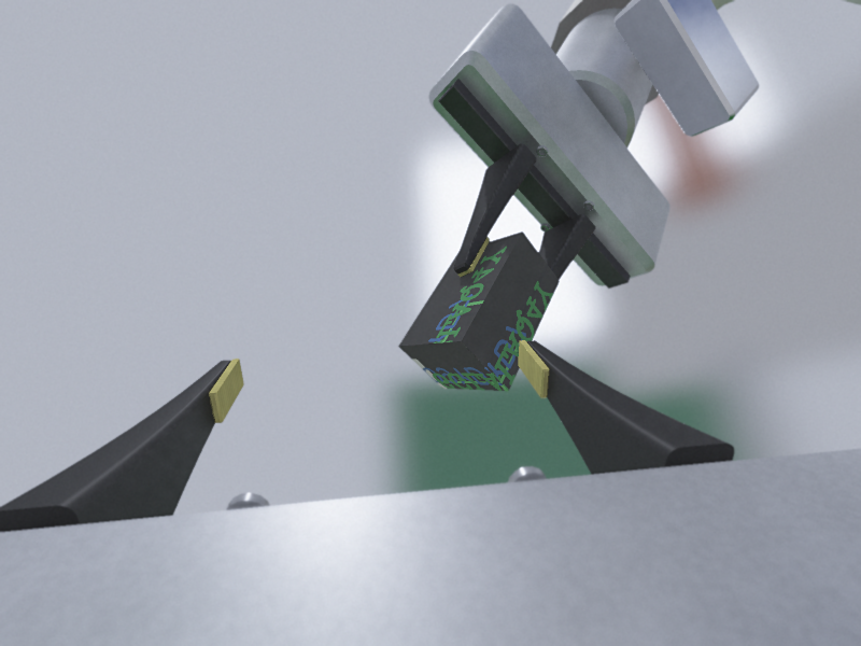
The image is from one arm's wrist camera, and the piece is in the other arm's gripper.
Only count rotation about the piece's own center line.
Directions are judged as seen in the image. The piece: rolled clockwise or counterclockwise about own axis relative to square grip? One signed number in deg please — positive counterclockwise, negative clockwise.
-8

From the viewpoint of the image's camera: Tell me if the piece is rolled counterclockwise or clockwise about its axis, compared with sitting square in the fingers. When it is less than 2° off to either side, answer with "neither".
Clockwise

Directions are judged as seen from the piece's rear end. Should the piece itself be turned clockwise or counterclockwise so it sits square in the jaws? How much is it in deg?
Clockwise, 8°
